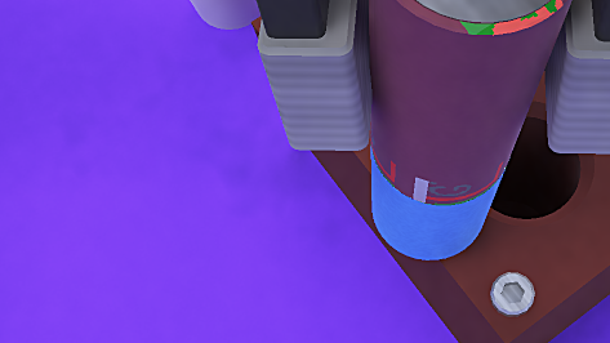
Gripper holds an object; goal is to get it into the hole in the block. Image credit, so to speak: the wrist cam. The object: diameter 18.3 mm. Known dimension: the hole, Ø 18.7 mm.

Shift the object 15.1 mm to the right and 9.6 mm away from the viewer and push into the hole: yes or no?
No. Tilt the object's back end 5° to the left, pivoting on its tip. Then make that move, and guide it straight in.
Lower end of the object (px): (429, 206)
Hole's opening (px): (525, 161)
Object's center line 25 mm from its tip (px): (441, 140)
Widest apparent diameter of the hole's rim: 113 px
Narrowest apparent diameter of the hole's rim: 103 px
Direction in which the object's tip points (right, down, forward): [-0.08, 0.32, 0.94]
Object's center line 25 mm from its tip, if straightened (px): (423, 139)
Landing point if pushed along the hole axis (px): (429, 209)
